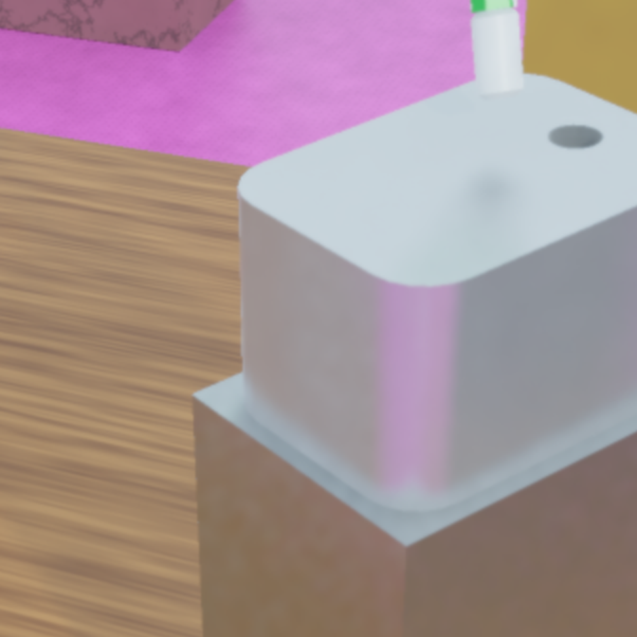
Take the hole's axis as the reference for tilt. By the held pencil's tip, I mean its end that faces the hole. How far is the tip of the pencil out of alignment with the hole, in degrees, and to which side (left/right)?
9 degrees, right
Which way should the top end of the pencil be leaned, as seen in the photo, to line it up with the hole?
Right
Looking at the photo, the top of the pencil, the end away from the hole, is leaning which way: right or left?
left
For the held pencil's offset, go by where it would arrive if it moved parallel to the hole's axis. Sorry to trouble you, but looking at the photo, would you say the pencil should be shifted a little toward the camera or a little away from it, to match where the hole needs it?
away
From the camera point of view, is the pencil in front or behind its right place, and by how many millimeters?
In front, 4 mm
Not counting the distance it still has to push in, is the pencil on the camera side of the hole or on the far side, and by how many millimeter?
On the camera side, 4 mm.
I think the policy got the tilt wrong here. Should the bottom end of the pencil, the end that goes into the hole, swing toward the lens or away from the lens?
away
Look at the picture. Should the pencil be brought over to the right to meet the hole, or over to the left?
right
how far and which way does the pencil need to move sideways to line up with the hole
13 mm right
